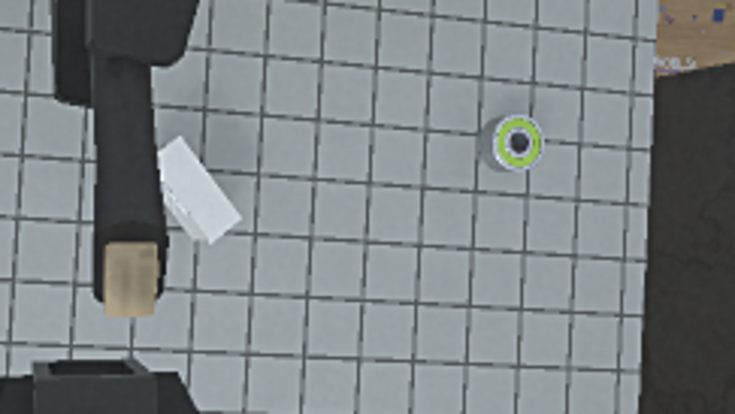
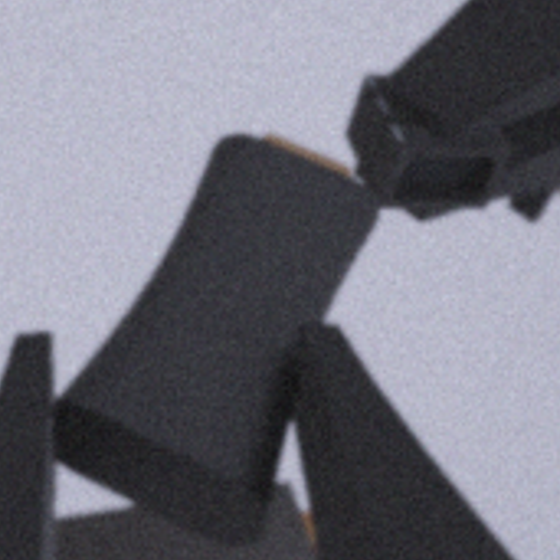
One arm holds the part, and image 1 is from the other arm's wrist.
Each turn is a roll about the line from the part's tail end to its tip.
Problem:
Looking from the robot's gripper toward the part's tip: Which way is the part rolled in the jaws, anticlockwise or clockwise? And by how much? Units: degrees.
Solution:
clockwise, 13°

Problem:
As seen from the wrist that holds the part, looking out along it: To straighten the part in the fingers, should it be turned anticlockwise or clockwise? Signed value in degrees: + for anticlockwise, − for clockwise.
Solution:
13

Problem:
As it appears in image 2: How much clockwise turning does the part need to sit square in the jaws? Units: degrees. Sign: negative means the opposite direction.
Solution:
-13

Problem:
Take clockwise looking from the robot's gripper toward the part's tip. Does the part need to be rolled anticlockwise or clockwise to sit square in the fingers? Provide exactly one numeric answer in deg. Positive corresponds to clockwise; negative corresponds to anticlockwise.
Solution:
-13
